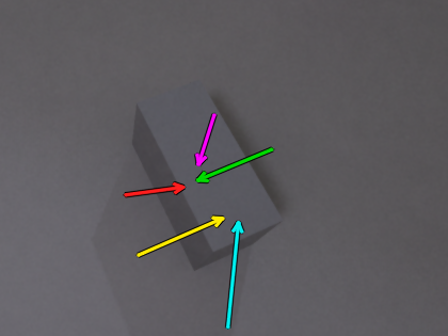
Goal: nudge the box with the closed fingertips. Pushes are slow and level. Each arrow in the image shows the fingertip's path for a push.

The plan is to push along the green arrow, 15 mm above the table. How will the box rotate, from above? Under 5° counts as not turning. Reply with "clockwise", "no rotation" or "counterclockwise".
no rotation
